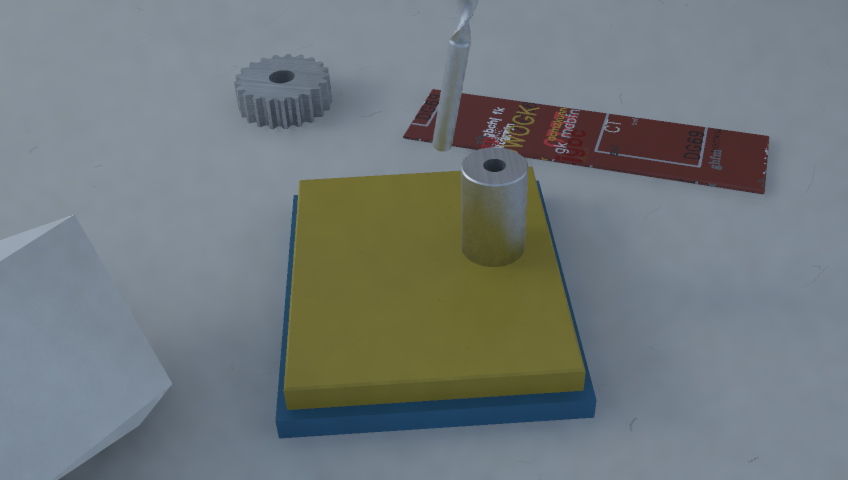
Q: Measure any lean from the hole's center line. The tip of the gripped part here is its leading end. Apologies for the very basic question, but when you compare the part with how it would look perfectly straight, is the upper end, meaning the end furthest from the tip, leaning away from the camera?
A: No
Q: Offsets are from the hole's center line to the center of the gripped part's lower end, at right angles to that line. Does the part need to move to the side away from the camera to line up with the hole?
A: No
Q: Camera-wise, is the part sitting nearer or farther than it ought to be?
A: farther
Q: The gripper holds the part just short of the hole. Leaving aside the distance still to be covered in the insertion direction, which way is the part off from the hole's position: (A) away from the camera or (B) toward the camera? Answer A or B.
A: A
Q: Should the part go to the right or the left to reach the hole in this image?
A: The right
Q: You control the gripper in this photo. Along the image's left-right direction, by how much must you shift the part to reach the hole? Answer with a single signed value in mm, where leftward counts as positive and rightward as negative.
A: -14.8 mm
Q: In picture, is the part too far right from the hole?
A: No
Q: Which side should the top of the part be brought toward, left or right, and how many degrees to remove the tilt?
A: Left, 9°
